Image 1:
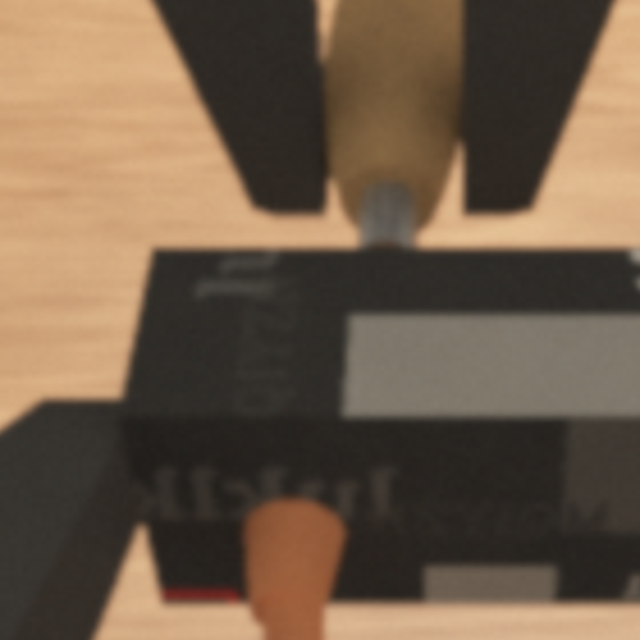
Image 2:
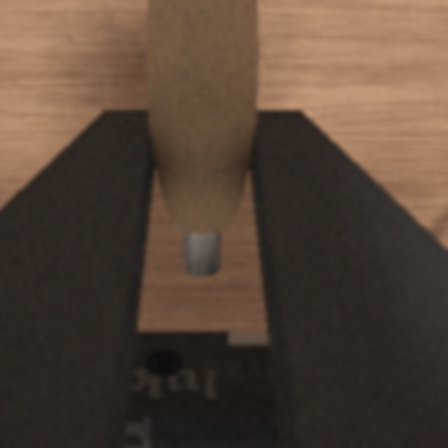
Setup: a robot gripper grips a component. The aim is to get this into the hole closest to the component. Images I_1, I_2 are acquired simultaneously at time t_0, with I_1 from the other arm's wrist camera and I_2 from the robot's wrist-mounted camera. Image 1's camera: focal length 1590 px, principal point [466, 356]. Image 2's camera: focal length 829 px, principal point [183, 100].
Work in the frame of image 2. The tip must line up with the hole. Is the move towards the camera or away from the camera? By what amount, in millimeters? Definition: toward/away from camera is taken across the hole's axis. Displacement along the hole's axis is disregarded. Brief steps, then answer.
Image 2: tip at [202, 266], hole at [164, 362]
Image 1: tip at [386, 261], hole at [312, 345]
Let g be the gap along the axis, d the offset away from image 2's camera, and s the offset to the right in image 2
s ≈ 4.6 mm
In image 2 it looks 10.9 mm out along the axis: 0.77 g + 0.63 d - 0.02 s = 10.9
In image 1 it looks 6.8 mm out along the axis: 0.72 g - 0.69 d + 0.08 s = 6.8
Solving: g = 11.8 mm, d = 3.0 mm
=> 3.0 mm towards
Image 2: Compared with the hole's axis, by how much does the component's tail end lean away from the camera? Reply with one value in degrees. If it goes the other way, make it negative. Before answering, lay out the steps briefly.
If it were straight, the component would be seen about 57° from end-on
It's seen about 57° from end-on
Its tail end leans 57 - 57 = 0°
=> 0
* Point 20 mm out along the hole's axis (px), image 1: [329, 160]
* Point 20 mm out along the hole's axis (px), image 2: [161, 218]
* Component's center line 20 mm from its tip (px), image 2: [202, 112]
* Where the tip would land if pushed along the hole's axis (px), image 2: [202, 346]
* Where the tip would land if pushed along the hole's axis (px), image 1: [380, 375]
